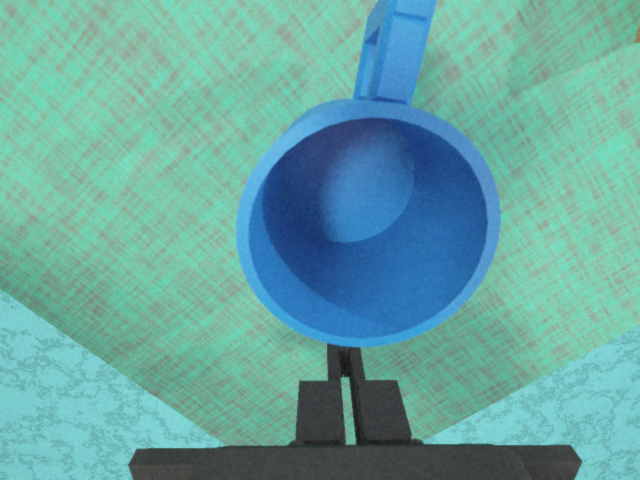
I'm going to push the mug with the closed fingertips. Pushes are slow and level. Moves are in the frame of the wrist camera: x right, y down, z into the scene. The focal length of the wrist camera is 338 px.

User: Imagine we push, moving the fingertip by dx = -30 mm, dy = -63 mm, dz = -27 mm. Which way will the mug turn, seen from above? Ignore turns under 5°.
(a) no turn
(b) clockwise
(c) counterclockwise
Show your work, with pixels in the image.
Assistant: The push goes from (341, 341) to (268, 199).
In the image, it goes mostly up.
The center of mass is at (355, 182). Projected to the push's height, it's at (356, 186).
The push's line passes left of the center of mass.
Pushing up, left of the center of mass, turns it clockwise.
Answer: b

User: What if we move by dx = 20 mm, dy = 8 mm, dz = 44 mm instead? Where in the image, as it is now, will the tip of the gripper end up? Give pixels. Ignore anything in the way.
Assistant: (370, 332)

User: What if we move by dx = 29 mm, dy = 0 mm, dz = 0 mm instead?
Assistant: (404, 341)

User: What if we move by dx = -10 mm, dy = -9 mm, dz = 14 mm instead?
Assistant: (319, 314)

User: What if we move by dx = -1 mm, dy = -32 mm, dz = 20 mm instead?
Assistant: (336, 269)
